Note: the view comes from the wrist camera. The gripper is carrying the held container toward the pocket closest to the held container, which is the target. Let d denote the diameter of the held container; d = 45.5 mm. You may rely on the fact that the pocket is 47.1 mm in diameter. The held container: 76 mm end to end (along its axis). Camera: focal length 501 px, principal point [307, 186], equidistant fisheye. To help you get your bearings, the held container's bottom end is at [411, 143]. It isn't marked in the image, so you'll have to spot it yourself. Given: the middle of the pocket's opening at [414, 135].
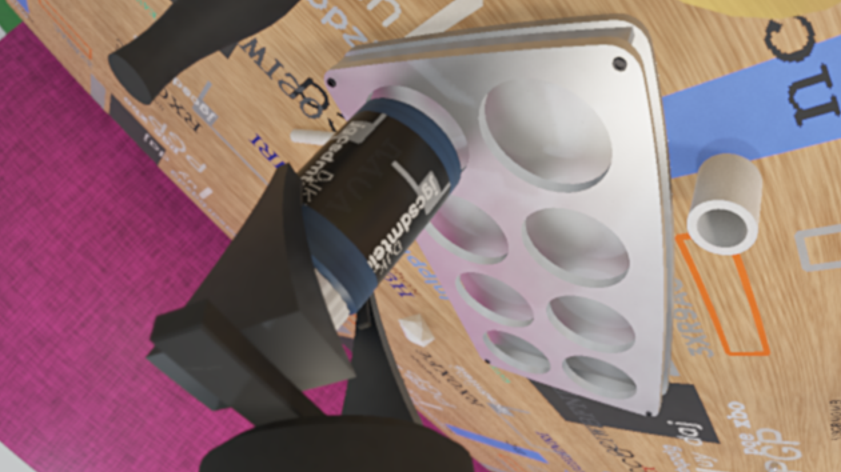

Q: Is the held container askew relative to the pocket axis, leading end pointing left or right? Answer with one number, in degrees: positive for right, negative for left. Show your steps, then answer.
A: Leading end at [411, 143]
50 mm back along its center line: [325, 241]
If it were straight, that would be at [331, 243]
The difference has a component of 6.3 px left
At about 3.06 px/mm, that's 6.3 / 3.06 = 2.1 mm
Its rear end leans asin(2.1 / 50) = 2° that way, so its leading end points right
So: 2
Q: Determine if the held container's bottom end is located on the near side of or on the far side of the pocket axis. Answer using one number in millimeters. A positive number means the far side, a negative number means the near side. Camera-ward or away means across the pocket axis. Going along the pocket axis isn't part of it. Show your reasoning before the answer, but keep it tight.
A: Leading end at [411, 143], pocket at [414, 135]
Gap along the axis ≈ 8.0 mm
Pushed straight in, it lands at [422, 130]
Its miss has a component of 8.7 px to the near side
Scale that way ≈ 1.54 px/mm
Offset = 8.7 / 1.54 = 5.6 mm
So: -5.6
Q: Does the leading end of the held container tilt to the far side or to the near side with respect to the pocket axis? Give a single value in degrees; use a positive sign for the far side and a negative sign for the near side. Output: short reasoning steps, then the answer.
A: Leading end at [411, 143]
50 mm back along its center line: [325, 241]
If it were straight, that would be at [331, 243]
The difference has a component of 3.0 px to the far side
At about 1.05 px/mm, that's 3.0 / 1.05 = 2.9 mm
Its rear end leans asin(2.9 / 50) = 3° that way, so its leading end points to the near side
So: -3
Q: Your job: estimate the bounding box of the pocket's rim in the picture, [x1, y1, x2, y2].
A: [364, 85, 469, 179]
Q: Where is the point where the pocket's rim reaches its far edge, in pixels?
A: [394, 160]
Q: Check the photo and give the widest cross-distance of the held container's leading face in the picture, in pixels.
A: 112 px
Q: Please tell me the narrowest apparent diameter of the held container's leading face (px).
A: 59 px
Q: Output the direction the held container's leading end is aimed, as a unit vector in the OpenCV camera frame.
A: [0.65, -0.68, 0.34]
